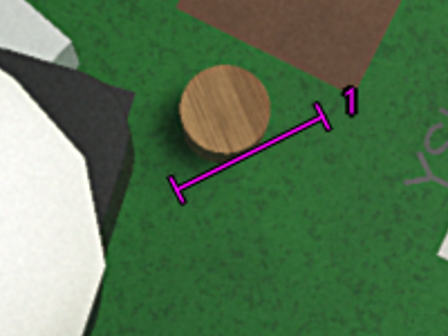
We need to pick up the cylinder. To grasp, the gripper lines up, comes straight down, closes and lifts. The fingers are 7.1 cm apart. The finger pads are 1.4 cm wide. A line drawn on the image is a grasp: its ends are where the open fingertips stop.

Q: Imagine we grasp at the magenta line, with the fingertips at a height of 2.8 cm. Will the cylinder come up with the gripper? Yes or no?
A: No
